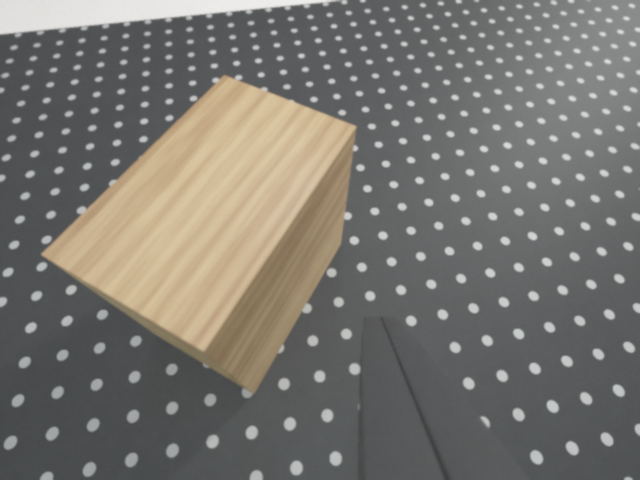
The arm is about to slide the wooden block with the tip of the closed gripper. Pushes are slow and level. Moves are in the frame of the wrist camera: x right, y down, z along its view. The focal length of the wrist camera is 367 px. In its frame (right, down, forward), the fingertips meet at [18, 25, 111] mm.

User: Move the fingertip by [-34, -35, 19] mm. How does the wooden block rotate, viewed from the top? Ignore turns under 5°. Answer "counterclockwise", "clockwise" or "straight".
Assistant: counterclockwise

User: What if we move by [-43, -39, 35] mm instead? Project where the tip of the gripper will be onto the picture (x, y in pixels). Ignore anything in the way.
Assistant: [255, 203]

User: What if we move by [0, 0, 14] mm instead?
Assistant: [373, 313]

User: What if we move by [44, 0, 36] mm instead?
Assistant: [475, 302]

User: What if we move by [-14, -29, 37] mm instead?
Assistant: [329, 228]

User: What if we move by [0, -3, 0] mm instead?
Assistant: [379, 313]

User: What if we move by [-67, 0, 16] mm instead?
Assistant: [178, 312]
